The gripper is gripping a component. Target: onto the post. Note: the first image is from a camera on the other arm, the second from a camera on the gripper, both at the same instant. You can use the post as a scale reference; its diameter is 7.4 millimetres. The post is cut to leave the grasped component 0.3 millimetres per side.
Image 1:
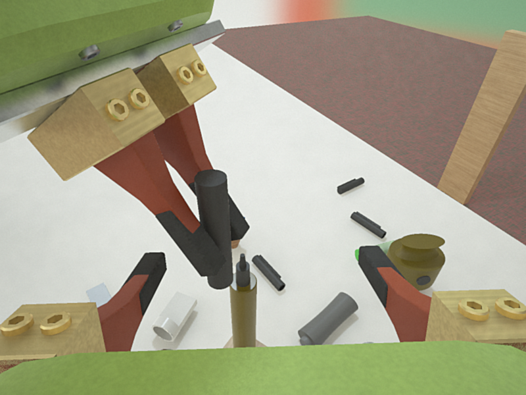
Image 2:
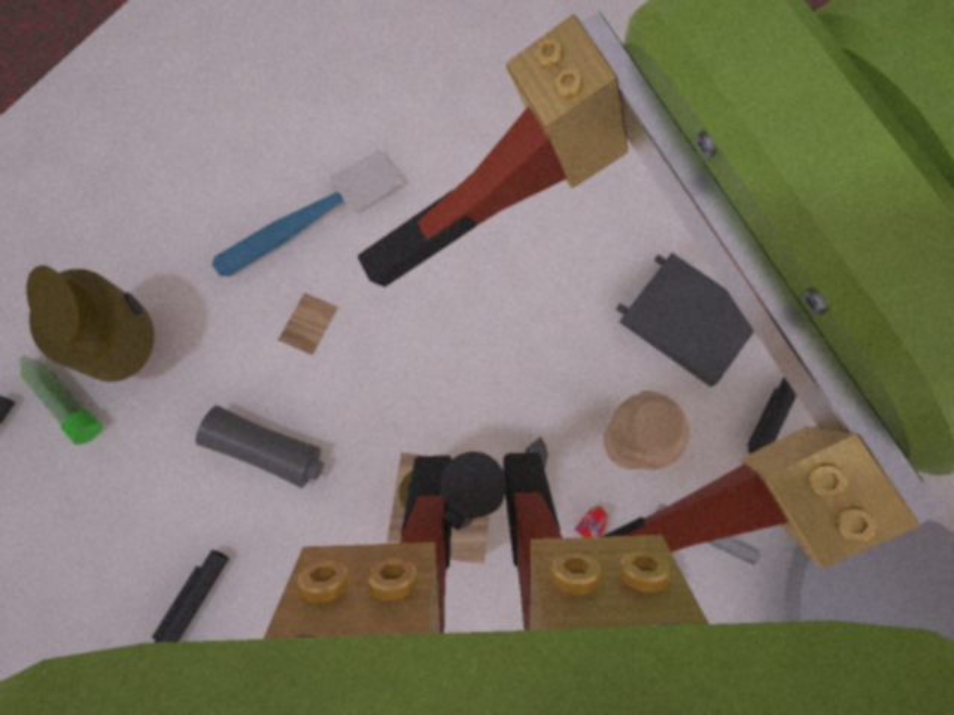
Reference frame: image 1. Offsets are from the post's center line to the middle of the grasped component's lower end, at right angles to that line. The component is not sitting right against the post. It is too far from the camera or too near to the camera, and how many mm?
Too near to the camera, by 13.3 mm.
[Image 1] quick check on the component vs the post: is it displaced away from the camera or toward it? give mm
toward the camera, 13.3 mm
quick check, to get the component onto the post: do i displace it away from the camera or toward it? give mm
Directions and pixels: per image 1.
away from the camera, 13.3 mm
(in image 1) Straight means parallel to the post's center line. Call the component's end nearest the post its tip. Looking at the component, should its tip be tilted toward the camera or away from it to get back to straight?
away
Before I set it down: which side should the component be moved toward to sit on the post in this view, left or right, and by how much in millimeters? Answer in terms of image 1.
Right, 10.3 millimeters
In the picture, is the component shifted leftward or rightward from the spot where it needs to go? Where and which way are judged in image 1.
It's shifted leftward.
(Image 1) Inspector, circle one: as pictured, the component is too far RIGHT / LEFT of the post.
Left
